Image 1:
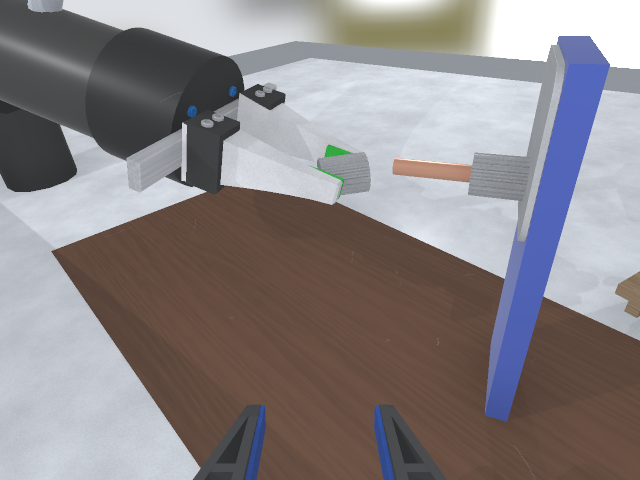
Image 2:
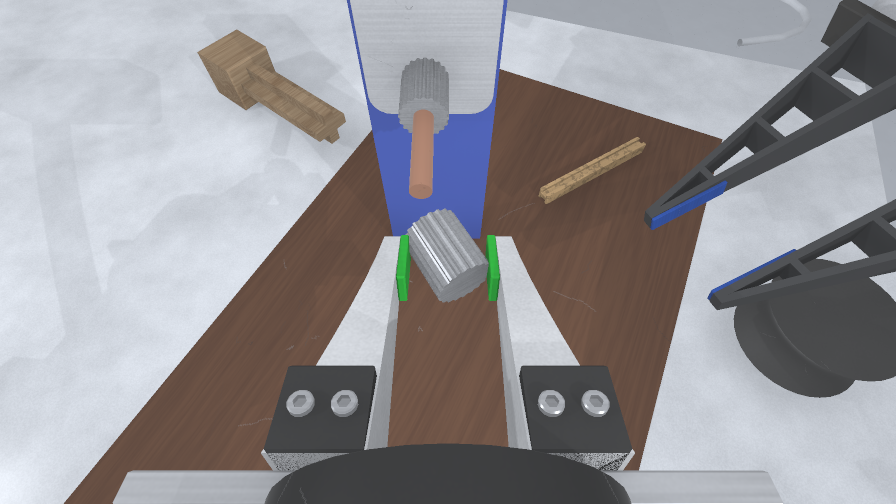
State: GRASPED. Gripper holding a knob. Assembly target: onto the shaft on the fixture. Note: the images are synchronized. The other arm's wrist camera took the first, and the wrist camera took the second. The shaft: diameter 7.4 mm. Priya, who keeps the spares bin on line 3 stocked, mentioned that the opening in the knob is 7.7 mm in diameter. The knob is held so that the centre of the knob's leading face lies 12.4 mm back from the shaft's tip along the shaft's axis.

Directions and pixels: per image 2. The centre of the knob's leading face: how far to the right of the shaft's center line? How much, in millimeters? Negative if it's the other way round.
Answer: +3.1
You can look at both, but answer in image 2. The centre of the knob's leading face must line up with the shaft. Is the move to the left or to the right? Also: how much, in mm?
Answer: left, 3.1 mm
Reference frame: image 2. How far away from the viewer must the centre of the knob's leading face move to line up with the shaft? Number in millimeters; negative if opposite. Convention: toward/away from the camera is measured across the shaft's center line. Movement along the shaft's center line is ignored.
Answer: -2.6
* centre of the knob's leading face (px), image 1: [365, 171]
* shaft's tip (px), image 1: [394, 166]
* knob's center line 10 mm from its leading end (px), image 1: [344, 174]
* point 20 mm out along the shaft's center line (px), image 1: [351, 162]
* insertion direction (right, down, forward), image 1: [0.93, 0.15, -0.33]
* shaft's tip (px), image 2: [420, 191]
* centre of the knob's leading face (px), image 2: [429, 229]
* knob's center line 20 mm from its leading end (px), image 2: [463, 280]
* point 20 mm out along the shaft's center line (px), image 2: [418, 245]
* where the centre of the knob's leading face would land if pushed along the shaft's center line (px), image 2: [430, 197]
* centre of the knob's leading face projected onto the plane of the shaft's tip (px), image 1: [392, 174]
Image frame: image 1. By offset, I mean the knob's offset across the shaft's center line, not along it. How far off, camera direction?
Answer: 1.5 mm too close to the camera.
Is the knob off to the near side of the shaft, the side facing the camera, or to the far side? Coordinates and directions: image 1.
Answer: near
